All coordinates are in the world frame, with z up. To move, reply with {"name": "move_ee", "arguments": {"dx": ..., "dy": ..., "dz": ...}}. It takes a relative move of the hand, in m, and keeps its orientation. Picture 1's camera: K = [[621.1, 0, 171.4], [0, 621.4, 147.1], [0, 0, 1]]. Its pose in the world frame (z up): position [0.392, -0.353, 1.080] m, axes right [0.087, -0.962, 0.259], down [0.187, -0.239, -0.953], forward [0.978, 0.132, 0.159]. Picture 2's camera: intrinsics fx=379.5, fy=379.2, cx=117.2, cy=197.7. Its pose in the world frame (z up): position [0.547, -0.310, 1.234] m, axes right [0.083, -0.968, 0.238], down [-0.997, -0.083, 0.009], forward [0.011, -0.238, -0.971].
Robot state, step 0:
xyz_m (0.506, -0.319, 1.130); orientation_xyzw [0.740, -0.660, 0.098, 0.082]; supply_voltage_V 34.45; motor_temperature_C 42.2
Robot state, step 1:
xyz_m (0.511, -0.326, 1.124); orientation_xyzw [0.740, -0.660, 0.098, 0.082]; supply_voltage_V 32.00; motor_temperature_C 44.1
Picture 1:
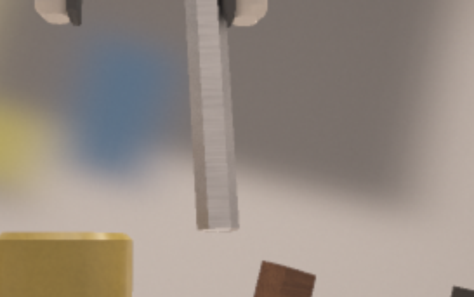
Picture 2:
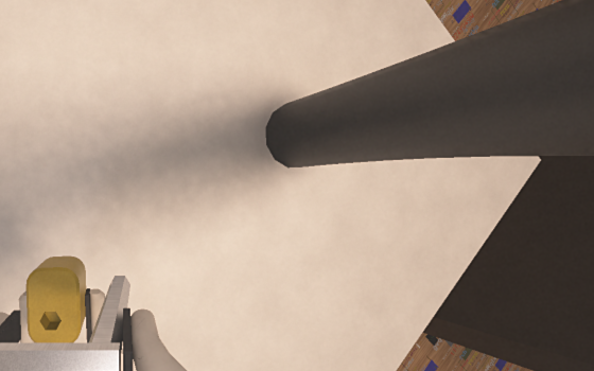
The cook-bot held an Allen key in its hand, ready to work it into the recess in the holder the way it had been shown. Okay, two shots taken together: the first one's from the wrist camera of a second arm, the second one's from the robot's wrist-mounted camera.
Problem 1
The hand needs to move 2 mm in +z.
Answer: {"name": "move_ee", "arguments": {"dx": 0.000, "dy": 0.000, "dz": 0.002}}
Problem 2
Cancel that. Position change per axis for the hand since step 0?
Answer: (0.005, -0.007, -0.006)
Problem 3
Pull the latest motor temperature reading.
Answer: 44.1 C
